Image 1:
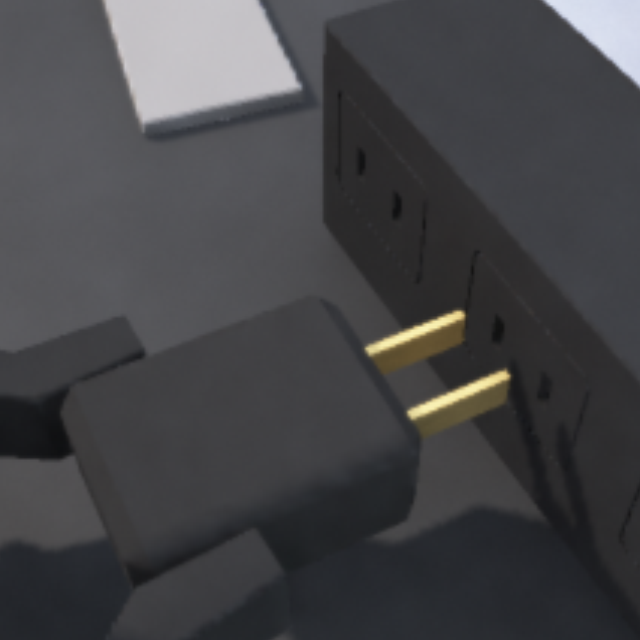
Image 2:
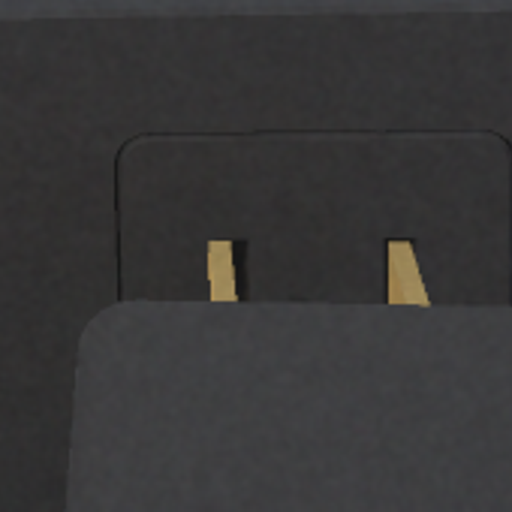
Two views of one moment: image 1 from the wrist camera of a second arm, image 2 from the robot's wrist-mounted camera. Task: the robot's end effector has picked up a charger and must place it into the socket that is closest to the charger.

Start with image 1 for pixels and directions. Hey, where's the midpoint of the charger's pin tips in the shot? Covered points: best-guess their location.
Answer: (484, 355)

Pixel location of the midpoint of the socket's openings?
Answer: (520, 361)

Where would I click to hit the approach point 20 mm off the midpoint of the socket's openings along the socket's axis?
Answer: (409, 413)

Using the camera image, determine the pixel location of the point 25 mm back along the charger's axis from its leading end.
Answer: (334, 417)

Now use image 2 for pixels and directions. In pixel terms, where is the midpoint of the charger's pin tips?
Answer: (308, 280)

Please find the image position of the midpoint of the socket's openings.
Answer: (316, 283)

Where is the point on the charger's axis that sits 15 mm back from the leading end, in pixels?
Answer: (334, 411)

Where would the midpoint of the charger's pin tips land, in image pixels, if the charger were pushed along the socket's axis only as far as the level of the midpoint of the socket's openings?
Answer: (297, 235)

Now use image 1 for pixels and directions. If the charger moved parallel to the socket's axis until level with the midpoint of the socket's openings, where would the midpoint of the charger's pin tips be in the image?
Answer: (518, 339)

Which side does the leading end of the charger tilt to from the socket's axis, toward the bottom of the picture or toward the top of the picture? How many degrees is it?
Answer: 1.9° down

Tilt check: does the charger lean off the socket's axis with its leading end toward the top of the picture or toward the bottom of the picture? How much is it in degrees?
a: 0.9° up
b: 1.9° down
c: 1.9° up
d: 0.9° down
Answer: b

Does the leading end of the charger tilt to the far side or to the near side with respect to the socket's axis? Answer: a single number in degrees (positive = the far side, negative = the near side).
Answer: -1.1

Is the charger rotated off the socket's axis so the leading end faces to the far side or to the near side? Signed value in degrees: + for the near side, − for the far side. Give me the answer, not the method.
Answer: 1.1

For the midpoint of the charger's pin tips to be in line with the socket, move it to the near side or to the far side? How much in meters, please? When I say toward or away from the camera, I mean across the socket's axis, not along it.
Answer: 0.0026 m to the far side

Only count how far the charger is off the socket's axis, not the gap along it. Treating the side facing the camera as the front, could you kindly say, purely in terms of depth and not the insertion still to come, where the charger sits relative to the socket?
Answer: In front of it

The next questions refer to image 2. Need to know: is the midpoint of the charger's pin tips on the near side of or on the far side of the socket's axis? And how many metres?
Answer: 0.0041 m to the near side

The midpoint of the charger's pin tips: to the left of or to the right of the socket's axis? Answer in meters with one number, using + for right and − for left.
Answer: -0.0005
